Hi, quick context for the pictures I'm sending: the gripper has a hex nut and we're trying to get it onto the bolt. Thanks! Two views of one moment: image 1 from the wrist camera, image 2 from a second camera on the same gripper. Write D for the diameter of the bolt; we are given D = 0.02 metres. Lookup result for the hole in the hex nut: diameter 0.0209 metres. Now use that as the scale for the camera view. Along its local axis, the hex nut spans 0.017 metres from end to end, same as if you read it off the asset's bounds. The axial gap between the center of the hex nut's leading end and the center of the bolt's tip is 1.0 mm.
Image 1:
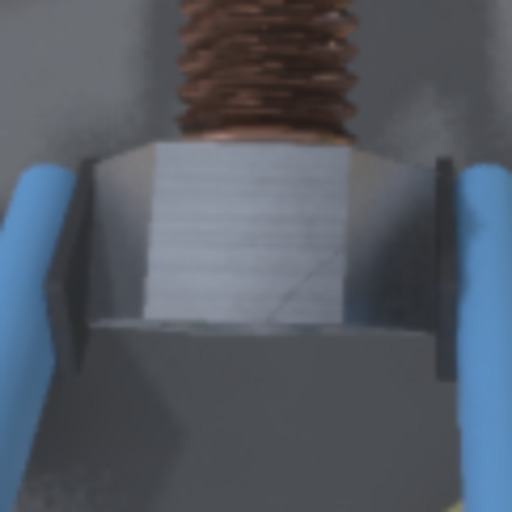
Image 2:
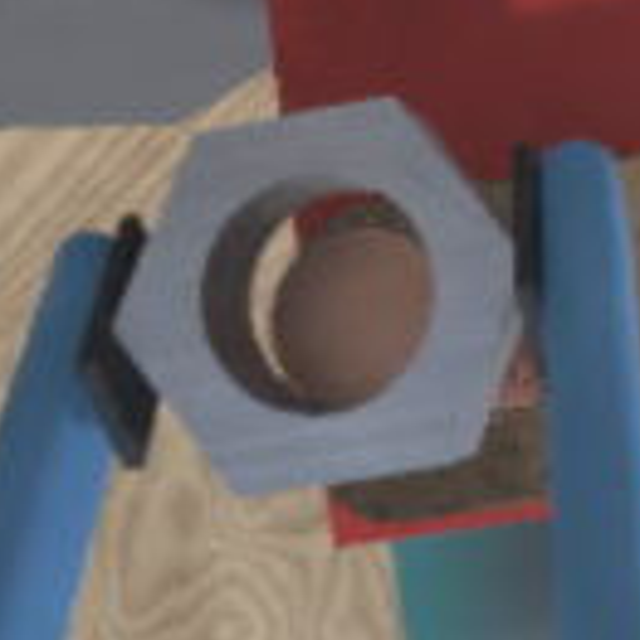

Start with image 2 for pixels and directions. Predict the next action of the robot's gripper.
Shift the hex nut 2 mm down in the image. Then slide it straight on.
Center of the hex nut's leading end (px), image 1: (268, 166)
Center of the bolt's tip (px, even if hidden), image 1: (266, 154)
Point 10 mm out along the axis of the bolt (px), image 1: (263, 250)
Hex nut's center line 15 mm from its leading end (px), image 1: (260, 309)
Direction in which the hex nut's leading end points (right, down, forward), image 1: [0.03, -0.96, 0.28]
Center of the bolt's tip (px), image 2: (362, 320)
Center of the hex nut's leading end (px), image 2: (356, 298)
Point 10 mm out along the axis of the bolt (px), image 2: (336, 314)
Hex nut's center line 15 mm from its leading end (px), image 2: (321, 294)
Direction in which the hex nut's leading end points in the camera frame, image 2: [0.13, 0.22, 0.97]
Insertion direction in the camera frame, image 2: [0.16, 0.26, 0.95]
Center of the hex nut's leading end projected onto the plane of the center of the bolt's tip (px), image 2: (359, 299)
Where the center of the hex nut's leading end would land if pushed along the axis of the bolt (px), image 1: (268, 157)
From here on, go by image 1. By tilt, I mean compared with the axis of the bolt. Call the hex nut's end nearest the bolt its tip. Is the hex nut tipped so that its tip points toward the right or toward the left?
Its tip points toward the right.
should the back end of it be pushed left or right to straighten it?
right
